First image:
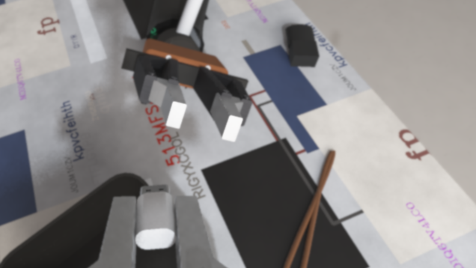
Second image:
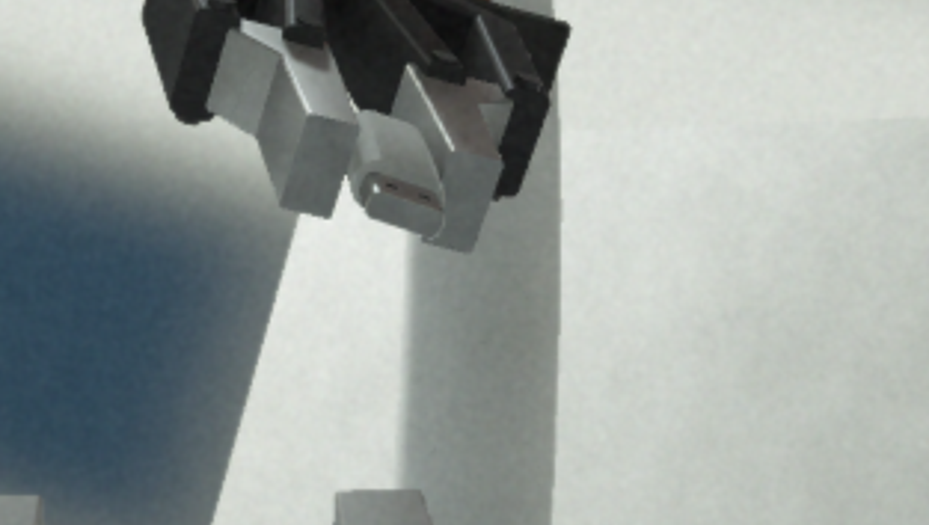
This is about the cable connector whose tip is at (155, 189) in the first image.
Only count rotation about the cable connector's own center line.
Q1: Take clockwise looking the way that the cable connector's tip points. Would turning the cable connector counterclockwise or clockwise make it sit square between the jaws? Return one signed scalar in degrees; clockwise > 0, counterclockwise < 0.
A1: +5
